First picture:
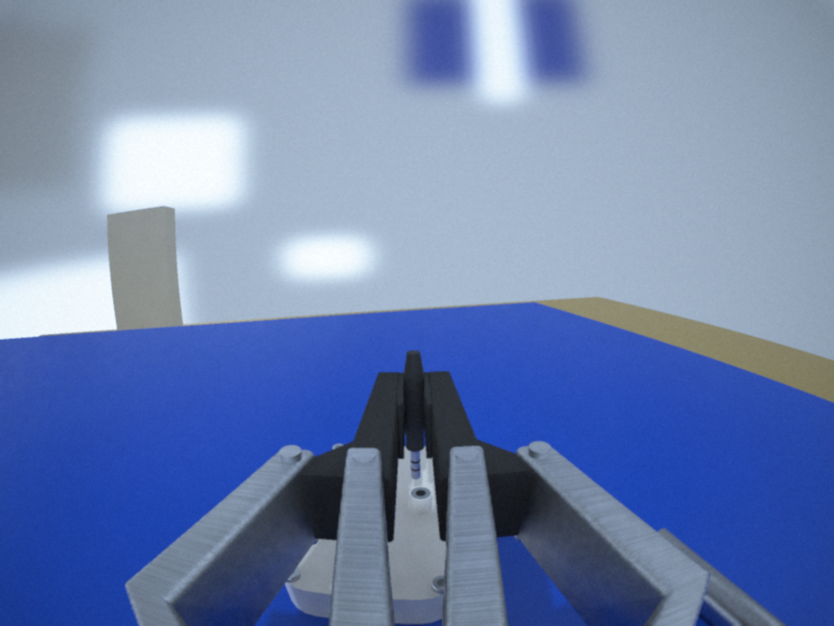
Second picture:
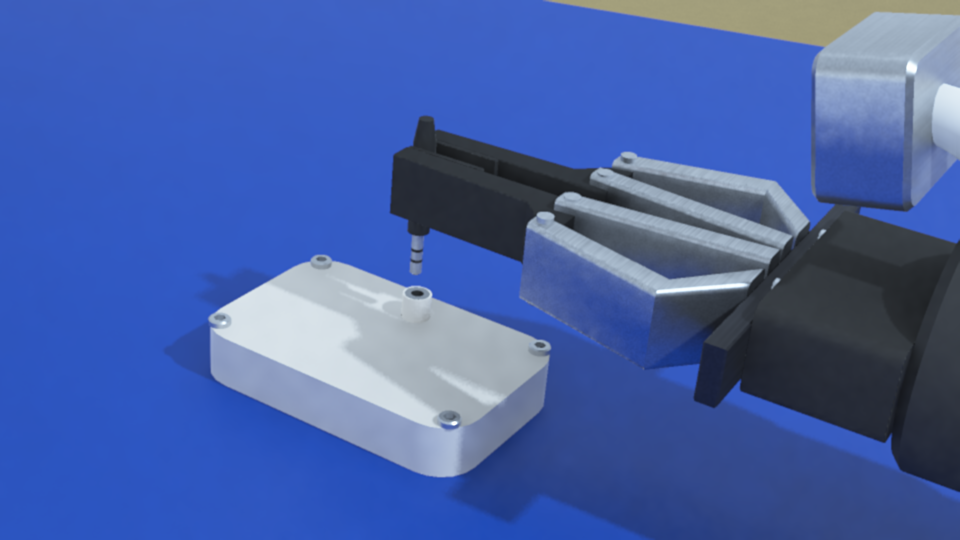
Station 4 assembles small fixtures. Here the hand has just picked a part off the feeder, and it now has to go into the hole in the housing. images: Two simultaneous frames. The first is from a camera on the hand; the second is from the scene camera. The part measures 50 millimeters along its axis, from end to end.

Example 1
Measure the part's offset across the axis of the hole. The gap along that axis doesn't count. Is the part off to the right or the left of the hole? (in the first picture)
It's off to the left.
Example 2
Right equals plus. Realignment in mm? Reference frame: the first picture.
1.8 mm
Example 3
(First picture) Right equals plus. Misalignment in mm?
-1.8 mm
